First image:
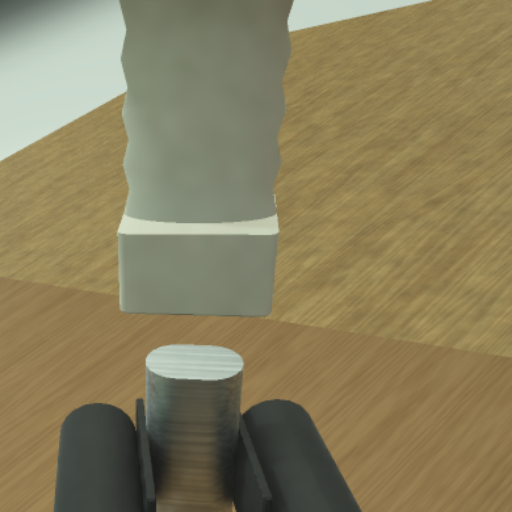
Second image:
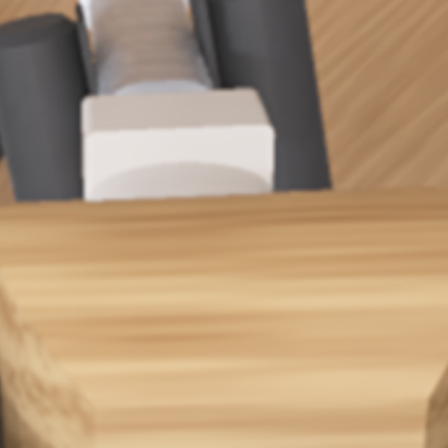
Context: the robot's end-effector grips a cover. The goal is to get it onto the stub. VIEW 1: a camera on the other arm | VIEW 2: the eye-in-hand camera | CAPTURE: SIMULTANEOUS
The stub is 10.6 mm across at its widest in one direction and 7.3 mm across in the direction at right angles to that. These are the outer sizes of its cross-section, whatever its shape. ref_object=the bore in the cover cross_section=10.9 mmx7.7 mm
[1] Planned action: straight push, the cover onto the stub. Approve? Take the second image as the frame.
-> Yes. It's lined up and straight, so guide it straight on.
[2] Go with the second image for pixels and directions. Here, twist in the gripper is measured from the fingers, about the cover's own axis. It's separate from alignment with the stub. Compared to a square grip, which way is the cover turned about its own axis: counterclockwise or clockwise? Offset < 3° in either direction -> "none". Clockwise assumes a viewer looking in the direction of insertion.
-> none
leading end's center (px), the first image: [196, 291]
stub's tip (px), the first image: [193, 361]
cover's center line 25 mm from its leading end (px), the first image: [205, 24]
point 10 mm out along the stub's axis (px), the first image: [196, 277]
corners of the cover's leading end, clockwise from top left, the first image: [132, 267], [267, 269], [271, 319], [118, 314]
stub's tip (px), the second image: [161, 119]
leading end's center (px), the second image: [169, 154]
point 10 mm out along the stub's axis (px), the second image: [171, 162]
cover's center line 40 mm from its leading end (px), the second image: [228, 410]
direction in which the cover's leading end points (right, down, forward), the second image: [0.05, -0.44, 0.90]
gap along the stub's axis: 8.4 mm
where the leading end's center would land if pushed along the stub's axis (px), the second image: [161, 119]
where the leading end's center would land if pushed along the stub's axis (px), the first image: [193, 361]
